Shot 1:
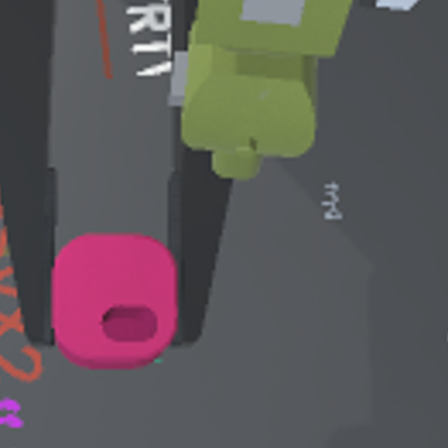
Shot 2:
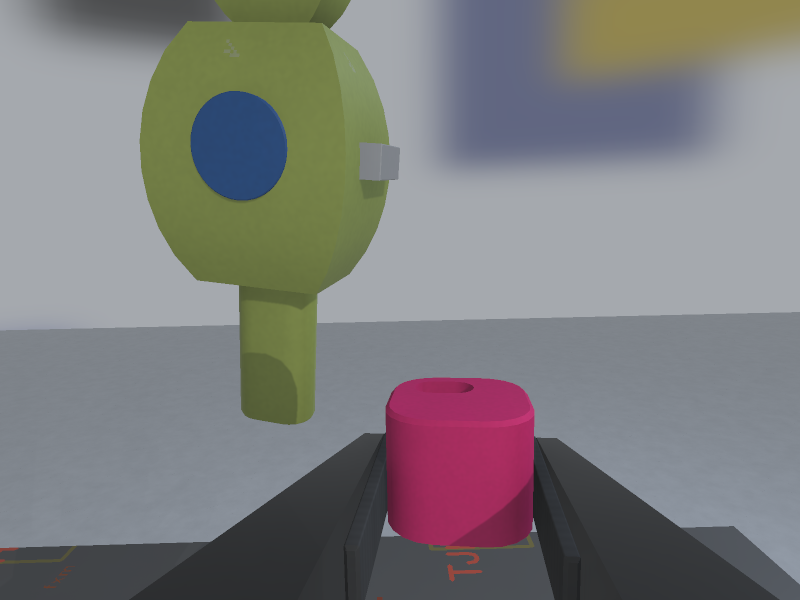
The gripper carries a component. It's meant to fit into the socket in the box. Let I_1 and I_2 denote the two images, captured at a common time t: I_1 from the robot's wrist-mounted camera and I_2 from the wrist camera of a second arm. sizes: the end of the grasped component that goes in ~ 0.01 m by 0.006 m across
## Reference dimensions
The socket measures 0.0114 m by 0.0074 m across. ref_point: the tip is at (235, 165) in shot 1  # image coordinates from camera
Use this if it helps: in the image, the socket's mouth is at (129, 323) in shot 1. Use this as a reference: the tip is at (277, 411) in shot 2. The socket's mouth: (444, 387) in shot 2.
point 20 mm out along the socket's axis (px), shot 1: (136, 307)
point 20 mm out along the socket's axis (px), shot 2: (443, 283)
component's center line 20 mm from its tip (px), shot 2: (278, 266)
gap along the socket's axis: 5.9 mm
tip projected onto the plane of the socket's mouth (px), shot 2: (280, 453)
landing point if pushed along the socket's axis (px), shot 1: (230, 174)
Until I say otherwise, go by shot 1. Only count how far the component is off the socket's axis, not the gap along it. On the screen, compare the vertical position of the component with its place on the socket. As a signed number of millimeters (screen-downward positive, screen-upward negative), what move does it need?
+32.4 mm
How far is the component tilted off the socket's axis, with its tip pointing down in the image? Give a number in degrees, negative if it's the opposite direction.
7.0
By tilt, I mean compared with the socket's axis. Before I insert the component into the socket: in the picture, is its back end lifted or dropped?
Lifted
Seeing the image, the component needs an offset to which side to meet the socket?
The left
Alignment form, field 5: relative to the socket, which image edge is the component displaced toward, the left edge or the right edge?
Right edge
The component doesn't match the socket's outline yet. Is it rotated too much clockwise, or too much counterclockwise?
It's rotated too much clockwise.
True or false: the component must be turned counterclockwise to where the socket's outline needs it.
True
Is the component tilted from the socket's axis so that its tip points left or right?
right
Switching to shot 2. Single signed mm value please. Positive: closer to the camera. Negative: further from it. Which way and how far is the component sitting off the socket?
27.9
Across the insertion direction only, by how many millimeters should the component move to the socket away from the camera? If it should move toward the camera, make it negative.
+27.9 mm
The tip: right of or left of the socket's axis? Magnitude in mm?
26.4 mm left
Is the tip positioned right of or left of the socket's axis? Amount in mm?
26.4 mm left
